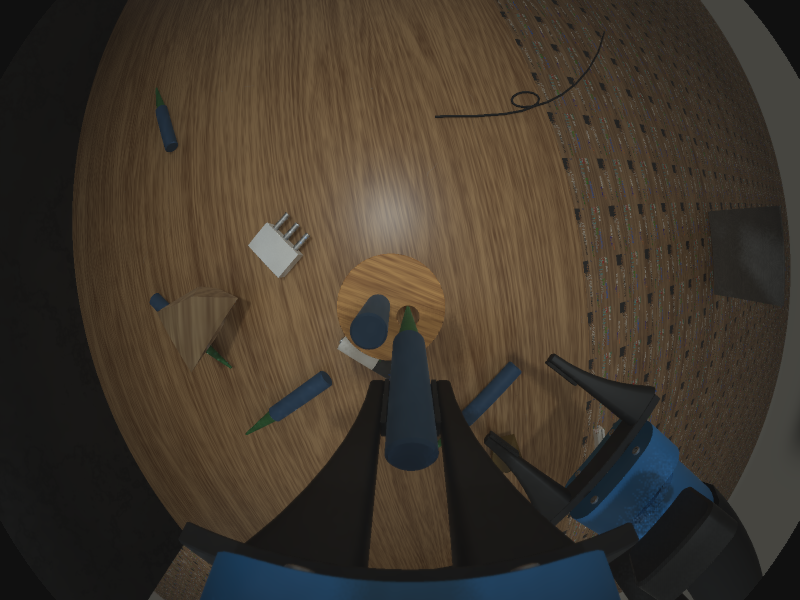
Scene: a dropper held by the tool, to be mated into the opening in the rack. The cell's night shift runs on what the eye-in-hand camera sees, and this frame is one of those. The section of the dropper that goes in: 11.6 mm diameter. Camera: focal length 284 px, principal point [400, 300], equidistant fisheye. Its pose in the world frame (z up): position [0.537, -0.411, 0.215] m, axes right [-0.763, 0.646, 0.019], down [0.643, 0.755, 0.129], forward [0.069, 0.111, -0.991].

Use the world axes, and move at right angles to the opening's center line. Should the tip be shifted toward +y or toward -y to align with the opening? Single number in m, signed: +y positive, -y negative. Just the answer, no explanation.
0.0044
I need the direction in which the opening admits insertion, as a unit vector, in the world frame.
[0.00, 0.00, -1.00]
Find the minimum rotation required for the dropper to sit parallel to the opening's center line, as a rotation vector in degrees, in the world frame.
[8, -9, 0]
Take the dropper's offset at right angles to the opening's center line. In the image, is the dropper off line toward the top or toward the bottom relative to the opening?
Toward the top
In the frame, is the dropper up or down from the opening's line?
It's up from the line in the frame.
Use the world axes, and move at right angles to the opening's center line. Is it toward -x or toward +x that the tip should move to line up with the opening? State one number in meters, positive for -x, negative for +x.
-0.0035
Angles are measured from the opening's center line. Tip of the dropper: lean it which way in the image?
Left
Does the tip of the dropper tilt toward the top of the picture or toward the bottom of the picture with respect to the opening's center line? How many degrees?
12 degrees up
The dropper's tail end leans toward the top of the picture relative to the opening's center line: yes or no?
No
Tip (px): [407, 307]
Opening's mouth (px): [407, 316]
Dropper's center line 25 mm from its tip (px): [408, 325]
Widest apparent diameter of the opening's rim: 23 px
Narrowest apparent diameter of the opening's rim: 23 px
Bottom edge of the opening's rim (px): [407, 328]
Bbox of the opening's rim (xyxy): [396, 305, 419, 328]
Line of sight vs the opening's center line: 11 degrees
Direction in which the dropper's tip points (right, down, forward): [0.01, -0.34, 0.94]
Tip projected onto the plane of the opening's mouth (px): [407, 307]
